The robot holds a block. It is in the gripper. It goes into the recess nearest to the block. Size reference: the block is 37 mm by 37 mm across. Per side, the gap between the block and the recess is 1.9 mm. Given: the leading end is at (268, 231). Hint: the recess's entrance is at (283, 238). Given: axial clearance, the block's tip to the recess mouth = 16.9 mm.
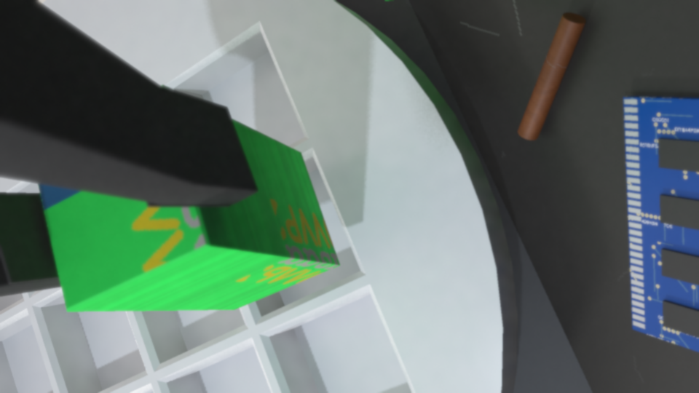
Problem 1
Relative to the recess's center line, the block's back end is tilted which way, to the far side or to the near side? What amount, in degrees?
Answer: near side, 5 degrees

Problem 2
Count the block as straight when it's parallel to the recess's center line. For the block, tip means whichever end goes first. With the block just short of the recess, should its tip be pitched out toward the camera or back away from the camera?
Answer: Out toward the camera

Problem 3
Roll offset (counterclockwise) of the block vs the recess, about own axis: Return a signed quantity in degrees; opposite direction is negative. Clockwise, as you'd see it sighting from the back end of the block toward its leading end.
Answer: -1

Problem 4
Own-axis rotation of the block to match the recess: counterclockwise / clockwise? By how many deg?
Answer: counterclockwise, 1 degree

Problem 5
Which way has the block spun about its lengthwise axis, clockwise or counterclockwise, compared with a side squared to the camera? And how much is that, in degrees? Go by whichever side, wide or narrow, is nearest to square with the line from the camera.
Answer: counterclockwise, 33 degrees

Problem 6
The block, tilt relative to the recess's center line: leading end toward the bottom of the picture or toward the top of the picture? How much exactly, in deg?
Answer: down, 8 degrees

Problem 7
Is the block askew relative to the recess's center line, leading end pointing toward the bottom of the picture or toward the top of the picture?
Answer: down

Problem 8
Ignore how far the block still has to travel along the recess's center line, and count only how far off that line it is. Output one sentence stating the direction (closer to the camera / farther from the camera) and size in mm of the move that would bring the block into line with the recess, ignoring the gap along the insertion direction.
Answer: Move it 5 mm farther from the camera.
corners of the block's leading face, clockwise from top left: (205, 201), (301, 155), (338, 264), (236, 307)
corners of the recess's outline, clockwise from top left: (216, 208), (310, 155), (358, 271), (258, 317)
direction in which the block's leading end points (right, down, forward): [0.35, 0.15, 0.92]
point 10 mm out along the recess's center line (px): (267, 239)
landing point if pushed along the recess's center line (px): (295, 229)
